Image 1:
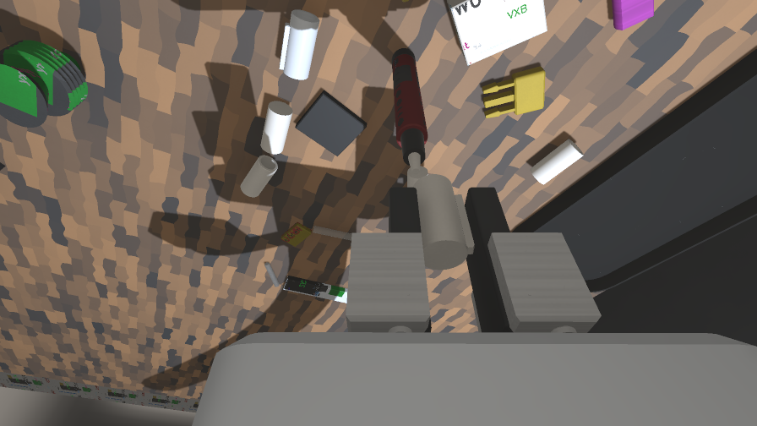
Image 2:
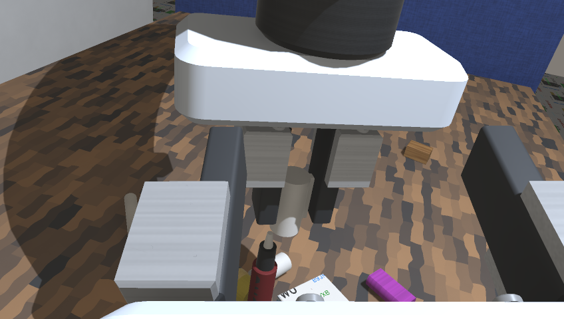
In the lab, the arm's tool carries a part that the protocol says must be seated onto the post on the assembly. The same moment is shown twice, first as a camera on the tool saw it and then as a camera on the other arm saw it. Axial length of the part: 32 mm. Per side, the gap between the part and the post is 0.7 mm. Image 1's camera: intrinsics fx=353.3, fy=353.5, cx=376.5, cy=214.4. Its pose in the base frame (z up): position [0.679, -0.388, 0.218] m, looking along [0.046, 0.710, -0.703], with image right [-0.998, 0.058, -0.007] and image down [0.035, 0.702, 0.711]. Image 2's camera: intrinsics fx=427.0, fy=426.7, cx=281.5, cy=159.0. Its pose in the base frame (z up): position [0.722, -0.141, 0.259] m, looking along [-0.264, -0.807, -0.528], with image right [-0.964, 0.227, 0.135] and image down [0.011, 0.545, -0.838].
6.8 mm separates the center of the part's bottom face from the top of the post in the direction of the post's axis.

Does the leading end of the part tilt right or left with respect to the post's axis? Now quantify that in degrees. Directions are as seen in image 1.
left, 1°
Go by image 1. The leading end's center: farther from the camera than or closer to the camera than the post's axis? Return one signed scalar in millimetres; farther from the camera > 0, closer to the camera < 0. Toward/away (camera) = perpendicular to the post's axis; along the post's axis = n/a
4.4
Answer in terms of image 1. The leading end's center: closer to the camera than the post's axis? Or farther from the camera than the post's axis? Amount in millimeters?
farther, 4.4 mm
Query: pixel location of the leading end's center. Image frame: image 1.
[432, 189]
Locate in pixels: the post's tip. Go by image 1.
[415, 171]
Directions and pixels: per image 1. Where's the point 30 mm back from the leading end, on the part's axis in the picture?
[442, 250]
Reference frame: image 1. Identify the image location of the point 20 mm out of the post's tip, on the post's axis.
[419, 207]
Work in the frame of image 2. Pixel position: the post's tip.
[270, 232]
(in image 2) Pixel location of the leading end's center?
[284, 227]
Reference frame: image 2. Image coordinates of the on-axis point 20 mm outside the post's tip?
[275, 202]
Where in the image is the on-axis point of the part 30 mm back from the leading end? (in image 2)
[293, 179]
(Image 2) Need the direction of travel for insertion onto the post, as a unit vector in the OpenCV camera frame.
[-0.13, 0.84, 0.53]
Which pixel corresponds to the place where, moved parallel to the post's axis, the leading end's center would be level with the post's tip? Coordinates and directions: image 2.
[282, 236]
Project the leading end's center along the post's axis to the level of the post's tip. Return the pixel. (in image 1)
[430, 178]
